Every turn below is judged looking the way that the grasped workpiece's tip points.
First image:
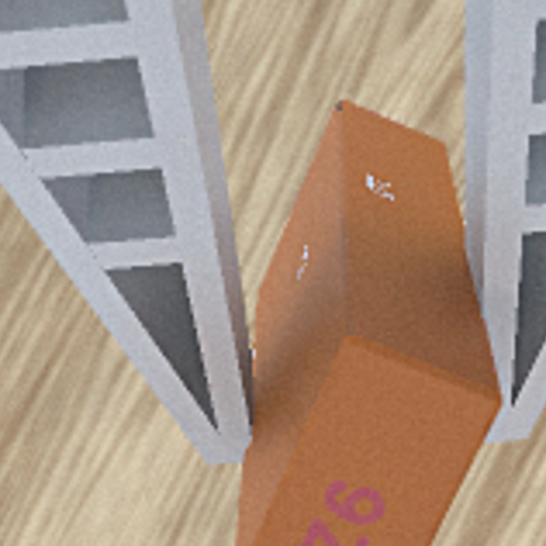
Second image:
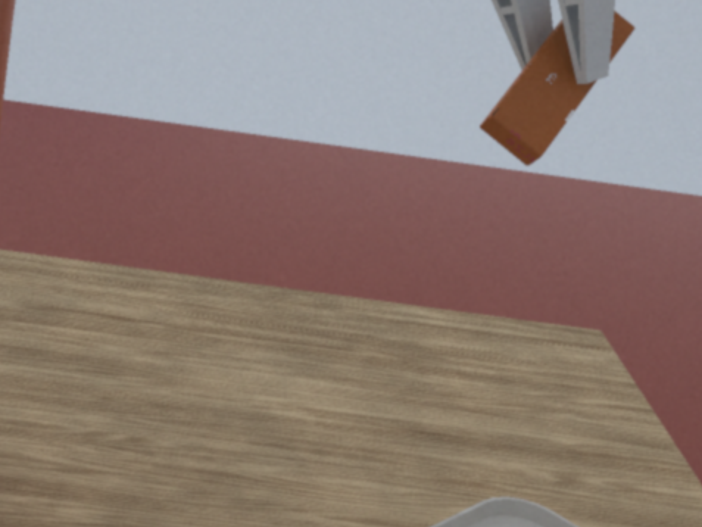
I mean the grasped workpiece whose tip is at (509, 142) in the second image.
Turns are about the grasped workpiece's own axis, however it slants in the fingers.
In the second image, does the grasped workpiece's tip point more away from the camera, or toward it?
Toward
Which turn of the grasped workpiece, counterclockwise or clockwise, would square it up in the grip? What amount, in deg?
Counterclockwise, 27 degrees
